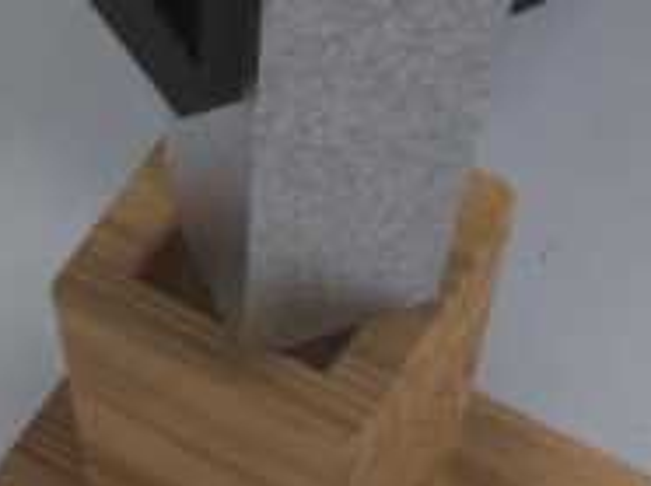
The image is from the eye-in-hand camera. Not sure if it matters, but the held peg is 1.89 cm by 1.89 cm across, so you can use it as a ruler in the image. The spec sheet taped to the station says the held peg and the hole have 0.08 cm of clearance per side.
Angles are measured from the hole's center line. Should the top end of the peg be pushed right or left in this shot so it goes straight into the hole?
Left.
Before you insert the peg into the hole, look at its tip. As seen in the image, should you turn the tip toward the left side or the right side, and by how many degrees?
The right side, 2 degrees
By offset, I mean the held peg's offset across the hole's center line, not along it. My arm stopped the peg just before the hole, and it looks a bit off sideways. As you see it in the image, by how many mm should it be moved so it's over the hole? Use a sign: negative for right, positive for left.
+1.4 mm
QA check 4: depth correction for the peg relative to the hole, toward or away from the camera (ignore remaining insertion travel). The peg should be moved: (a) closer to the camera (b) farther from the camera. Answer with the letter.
b
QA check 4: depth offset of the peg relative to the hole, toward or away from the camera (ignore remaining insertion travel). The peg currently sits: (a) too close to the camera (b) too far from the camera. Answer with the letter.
a
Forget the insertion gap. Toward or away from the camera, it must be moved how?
Away from the camera
